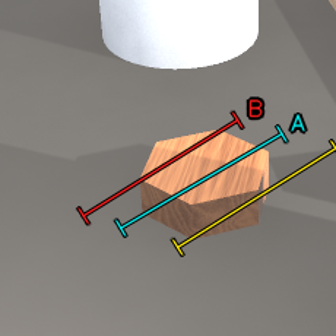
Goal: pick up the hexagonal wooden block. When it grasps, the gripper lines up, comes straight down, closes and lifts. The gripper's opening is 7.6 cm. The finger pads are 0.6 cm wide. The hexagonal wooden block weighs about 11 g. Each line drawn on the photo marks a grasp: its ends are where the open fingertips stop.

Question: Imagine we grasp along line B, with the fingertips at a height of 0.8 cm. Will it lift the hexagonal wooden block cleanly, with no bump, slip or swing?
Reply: No.
